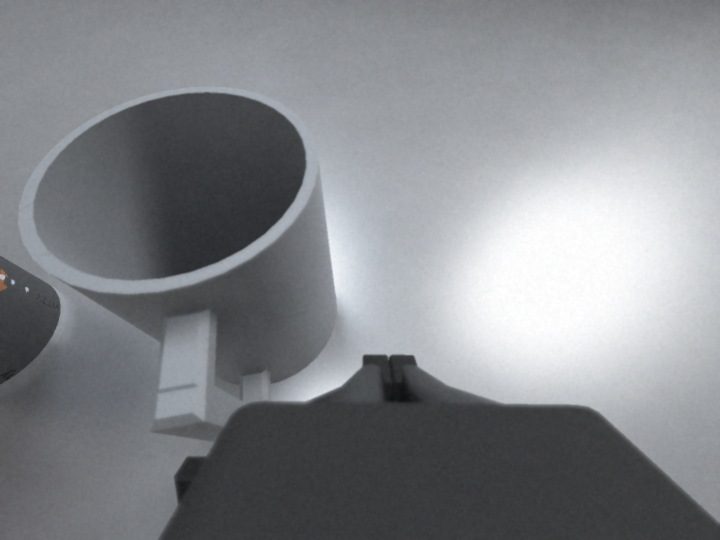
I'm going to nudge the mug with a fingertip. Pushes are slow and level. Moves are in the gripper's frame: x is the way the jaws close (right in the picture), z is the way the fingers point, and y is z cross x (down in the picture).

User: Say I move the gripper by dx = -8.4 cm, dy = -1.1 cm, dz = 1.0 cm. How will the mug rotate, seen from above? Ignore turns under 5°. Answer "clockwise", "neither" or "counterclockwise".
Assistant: clockwise

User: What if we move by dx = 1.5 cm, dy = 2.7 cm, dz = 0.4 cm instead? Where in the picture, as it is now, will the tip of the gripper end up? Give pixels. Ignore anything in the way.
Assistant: (424, 426)

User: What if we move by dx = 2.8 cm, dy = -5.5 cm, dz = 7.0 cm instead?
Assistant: (434, 204)

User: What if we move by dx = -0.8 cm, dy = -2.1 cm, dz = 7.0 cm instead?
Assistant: (364, 266)

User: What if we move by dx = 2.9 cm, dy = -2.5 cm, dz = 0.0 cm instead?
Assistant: (477, 303)

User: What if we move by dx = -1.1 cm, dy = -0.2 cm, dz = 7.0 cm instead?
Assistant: (358, 300)

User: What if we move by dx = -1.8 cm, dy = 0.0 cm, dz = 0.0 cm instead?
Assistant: (337, 368)

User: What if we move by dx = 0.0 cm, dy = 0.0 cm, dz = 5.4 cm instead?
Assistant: (379, 314)

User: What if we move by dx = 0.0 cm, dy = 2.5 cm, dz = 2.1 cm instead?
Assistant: (382, 396)
